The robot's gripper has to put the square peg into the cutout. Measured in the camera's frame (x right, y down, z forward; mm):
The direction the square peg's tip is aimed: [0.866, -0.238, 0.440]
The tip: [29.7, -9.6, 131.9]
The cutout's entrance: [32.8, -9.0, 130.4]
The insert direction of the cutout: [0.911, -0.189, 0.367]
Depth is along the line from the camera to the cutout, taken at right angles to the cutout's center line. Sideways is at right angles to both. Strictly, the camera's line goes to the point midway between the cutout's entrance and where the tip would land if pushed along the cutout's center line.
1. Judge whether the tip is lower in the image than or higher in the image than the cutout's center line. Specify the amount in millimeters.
Higher, 1.2 mm
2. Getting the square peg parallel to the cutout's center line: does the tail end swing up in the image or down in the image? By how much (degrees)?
Up, 3°
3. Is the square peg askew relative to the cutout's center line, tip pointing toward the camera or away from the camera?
Away
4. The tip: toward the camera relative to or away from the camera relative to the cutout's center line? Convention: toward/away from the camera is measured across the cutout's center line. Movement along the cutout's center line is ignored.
Away
